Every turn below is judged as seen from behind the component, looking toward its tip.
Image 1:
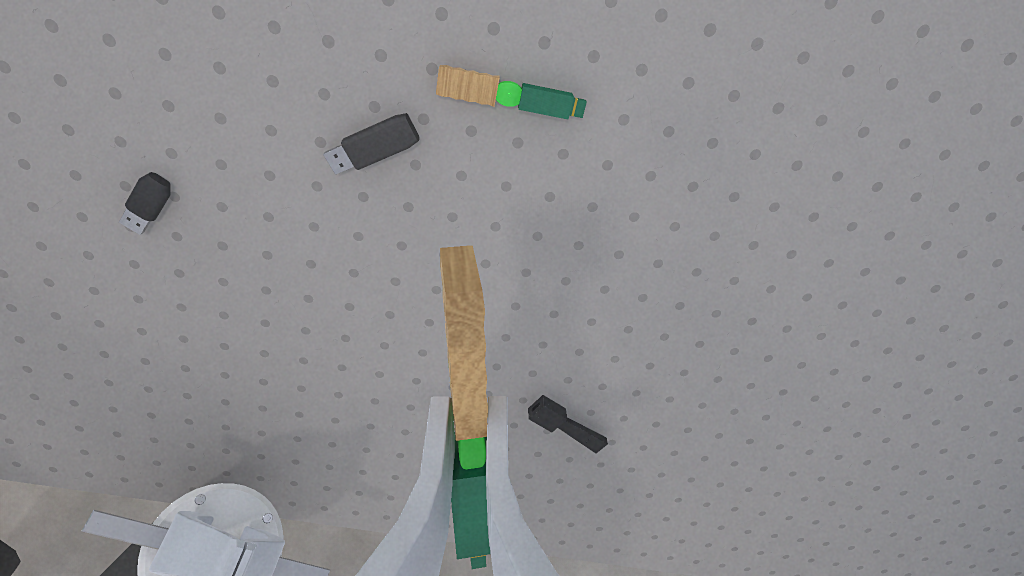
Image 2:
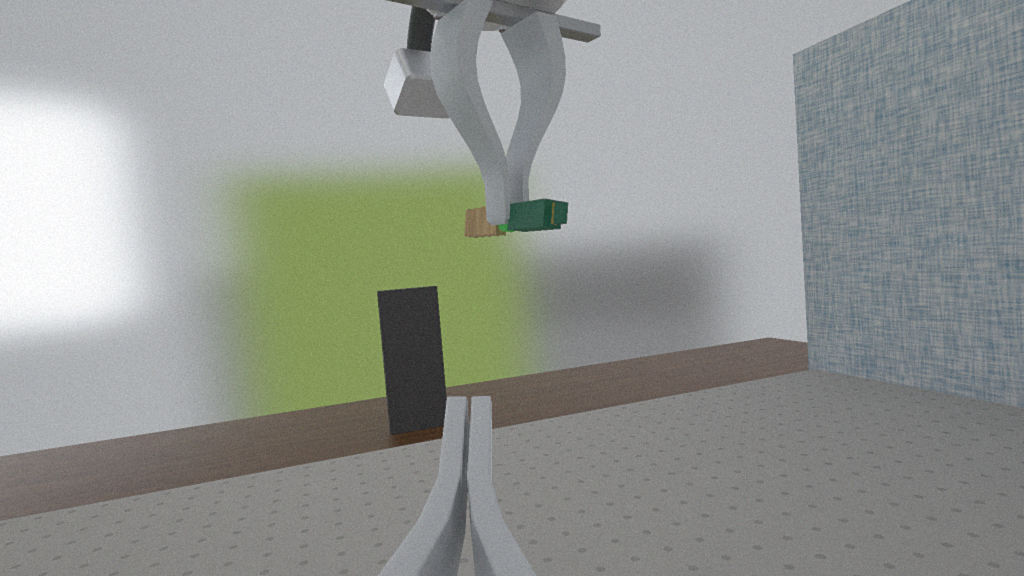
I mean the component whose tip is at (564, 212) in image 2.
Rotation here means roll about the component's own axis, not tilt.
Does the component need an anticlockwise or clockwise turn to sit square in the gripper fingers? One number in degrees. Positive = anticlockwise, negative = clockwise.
-9

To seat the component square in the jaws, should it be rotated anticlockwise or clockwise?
Clockwise

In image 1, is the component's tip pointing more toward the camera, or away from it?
Away
